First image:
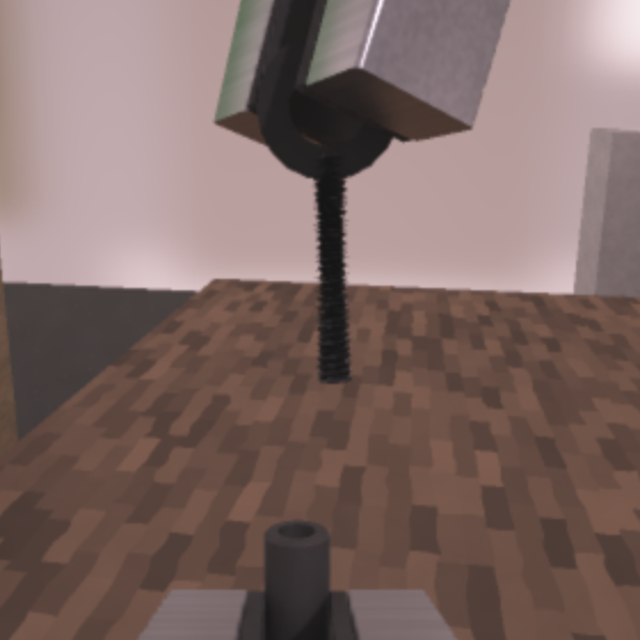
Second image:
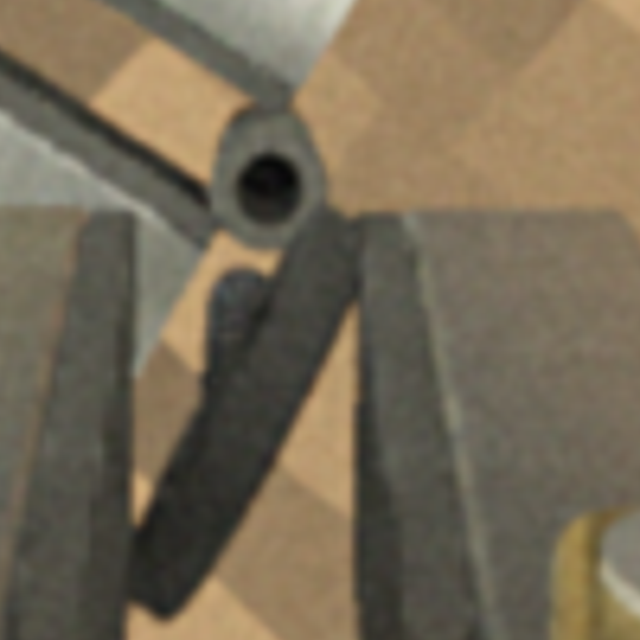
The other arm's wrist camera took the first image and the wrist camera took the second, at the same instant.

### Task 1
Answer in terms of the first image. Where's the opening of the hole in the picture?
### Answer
(296, 530)
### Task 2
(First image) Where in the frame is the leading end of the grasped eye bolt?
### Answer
(334, 380)
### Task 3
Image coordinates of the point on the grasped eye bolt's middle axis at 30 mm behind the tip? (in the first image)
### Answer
(328, 110)
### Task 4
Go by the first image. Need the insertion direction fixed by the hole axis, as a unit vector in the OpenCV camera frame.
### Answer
[0.00, 1.00, 0.05]
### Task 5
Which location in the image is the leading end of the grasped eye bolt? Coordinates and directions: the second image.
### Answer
(243, 304)
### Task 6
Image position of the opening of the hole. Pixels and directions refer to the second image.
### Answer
(269, 189)
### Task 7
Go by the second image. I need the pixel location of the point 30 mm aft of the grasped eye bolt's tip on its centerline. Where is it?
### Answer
(247, 402)
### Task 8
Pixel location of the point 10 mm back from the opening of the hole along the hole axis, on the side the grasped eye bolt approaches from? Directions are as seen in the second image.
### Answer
(271, 206)
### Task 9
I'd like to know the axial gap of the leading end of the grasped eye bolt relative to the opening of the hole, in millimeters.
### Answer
16.8 mm
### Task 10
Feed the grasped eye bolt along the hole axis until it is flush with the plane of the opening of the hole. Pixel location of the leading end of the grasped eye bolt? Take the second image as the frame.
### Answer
(244, 261)
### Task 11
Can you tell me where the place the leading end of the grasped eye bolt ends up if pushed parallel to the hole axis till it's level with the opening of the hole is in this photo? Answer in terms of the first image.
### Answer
(334, 528)
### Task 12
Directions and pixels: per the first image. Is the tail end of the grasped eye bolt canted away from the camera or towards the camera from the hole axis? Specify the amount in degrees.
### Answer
0°
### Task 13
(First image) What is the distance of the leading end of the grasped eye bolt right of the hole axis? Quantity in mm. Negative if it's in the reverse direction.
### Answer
4.3
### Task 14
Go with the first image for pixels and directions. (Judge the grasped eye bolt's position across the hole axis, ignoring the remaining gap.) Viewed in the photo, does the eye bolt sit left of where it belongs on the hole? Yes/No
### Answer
No
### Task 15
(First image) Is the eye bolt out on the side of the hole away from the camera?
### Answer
Yes
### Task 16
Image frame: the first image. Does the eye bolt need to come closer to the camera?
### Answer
Yes.
